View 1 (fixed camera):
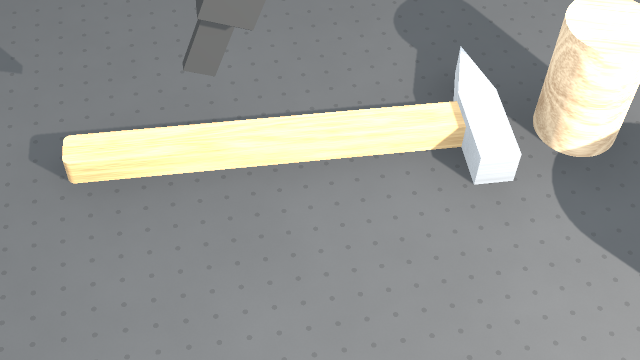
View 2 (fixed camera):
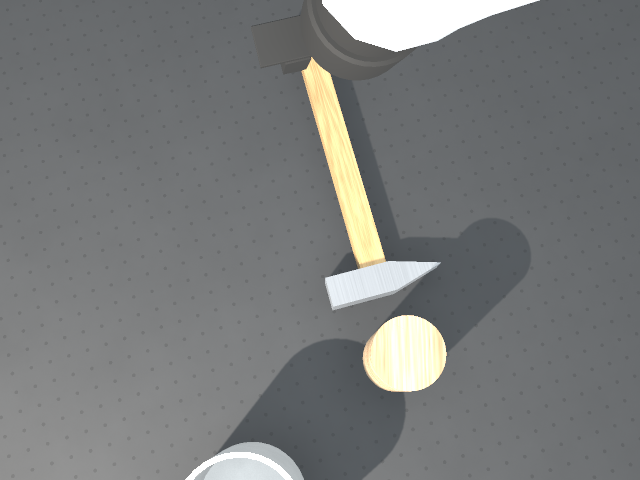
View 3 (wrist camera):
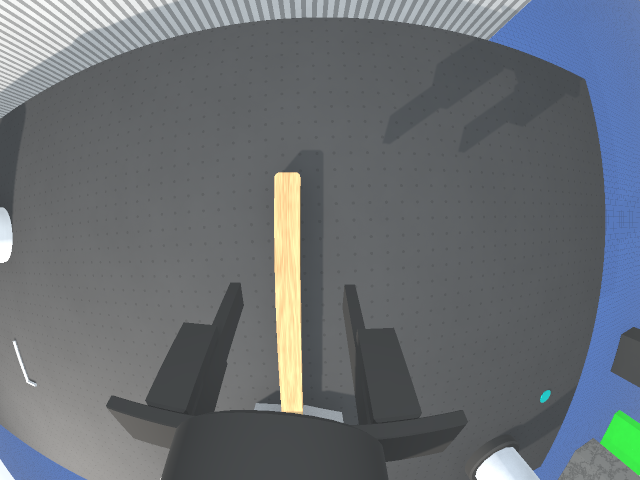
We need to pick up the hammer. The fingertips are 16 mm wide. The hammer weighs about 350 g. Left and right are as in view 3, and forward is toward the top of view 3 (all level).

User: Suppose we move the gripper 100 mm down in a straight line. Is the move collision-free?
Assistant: No
